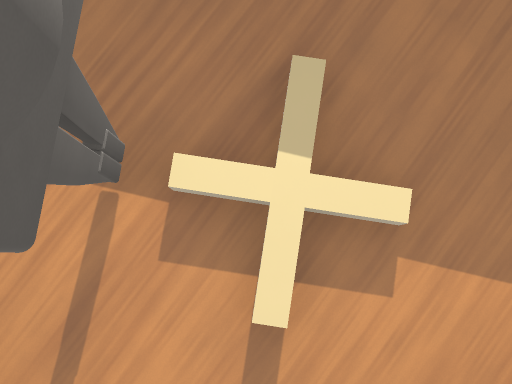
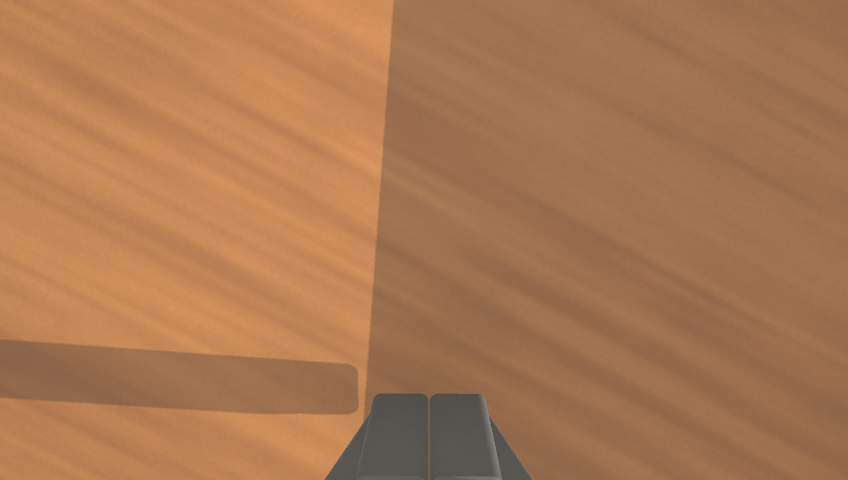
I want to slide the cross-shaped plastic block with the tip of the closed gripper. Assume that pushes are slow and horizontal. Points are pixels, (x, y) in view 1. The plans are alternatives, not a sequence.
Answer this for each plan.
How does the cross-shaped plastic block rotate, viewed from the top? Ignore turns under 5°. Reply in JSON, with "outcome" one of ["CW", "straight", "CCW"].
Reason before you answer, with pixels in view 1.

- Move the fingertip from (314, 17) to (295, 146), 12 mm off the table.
Center of mass: (289, 189)
The line of the push goes through the center of mass.
That leaves almost no lever to turn it.
Answer: {"outcome": "straight"}

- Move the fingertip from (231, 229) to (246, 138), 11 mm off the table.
Center of mass: (289, 189)
Looking along the push, its line passes 26 mm left of the center of mass.
Pushing on the left turns it clockwise.
Answer: {"outcome": "CW"}

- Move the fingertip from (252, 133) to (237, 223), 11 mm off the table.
Center of mass: (289, 189)
Looking along the push, its line passes 24 mm right of the center of mass.
Pushing on the right turns it counterclockwise.
Answer: {"outcome": "CCW"}

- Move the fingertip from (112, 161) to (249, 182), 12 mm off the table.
Center of mass: (289, 189)
The line of the push goes through the center of mass.
That leaves almost no lever to turn it.
Answer: {"outcome": "straight"}

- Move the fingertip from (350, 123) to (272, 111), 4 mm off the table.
Center of mass: (289, 189)
Looking along the push, its line passes 42 mm right of the center of mass.
Pushing on the right turns it counterclockwise.
Answer: {"outcome": "CCW"}

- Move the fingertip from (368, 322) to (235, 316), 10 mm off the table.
Center of mass: (289, 189)
Looking along the push, its line passes 67 mm left of the center of mass.
Pushing on the left turns it clockwise.
Answer: {"outcome": "CW"}

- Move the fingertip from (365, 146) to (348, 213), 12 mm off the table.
Center of mass: (289, 189)
Looking along the push, its line passes 33 mm left of the center of mass.
Pushing on the left turns it clockwise.
Answer: {"outcome": "CW"}

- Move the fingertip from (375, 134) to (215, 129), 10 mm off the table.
Center of mass: (289, 189)
Looking along the push, its line passes 31 mm right of the center of mass.
Pushing on the right turns it counterclockwise.
Answer: {"outcome": "CCW"}
